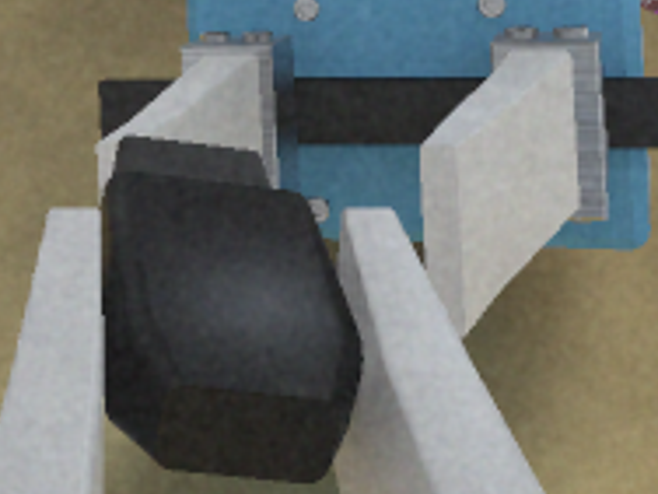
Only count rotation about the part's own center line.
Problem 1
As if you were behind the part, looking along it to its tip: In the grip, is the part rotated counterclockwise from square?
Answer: No
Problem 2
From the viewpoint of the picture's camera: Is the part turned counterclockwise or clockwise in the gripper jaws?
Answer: Clockwise
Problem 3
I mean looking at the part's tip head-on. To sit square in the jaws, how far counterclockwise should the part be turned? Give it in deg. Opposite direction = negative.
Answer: -9
